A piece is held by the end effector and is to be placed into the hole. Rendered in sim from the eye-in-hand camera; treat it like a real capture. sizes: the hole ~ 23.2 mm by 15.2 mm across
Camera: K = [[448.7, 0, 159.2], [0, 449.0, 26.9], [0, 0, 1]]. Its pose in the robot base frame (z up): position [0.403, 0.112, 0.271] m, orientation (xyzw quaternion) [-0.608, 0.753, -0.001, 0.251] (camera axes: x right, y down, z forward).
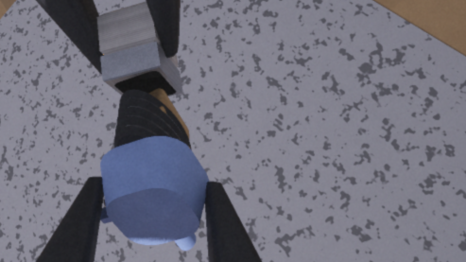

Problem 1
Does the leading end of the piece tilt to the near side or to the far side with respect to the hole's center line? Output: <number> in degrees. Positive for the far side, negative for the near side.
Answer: 28
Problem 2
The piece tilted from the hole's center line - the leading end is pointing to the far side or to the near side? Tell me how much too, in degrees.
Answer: far side, 28°
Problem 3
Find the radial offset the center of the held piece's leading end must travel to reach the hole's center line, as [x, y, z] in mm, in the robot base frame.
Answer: [1.0, -1.0, 9.7]
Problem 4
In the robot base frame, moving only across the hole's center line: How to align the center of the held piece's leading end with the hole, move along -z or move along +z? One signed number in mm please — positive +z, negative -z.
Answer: 10
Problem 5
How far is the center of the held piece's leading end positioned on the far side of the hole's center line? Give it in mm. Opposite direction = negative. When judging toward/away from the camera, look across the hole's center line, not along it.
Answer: 9
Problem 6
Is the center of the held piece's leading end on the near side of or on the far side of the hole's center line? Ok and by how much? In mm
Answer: far side, 9 mm
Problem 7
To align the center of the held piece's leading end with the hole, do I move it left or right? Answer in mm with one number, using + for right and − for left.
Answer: -3
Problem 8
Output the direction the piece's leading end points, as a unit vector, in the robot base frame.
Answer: [0.82, 0.08, -0.56]
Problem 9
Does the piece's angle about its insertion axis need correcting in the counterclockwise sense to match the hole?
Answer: No.
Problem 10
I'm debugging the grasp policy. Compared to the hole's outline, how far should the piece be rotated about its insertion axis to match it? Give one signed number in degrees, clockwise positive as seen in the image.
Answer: 7°
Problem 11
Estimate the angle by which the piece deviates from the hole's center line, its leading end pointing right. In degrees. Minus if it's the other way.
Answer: 8
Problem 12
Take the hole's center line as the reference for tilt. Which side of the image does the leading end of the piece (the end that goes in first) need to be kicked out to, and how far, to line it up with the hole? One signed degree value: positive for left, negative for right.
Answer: 8°
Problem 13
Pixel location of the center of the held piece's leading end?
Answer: (157, 115)
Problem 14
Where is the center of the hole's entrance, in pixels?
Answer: (145, 87)
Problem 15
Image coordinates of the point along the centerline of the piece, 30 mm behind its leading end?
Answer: (154, 194)
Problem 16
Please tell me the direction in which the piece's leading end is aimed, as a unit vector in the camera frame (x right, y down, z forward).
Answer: [0.03, -0.56, 0.83]
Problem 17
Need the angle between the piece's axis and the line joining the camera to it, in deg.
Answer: 45°
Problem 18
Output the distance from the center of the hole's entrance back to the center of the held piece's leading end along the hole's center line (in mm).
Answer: 7 mm
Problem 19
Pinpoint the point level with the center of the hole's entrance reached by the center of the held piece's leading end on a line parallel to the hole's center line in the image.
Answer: (154, 96)
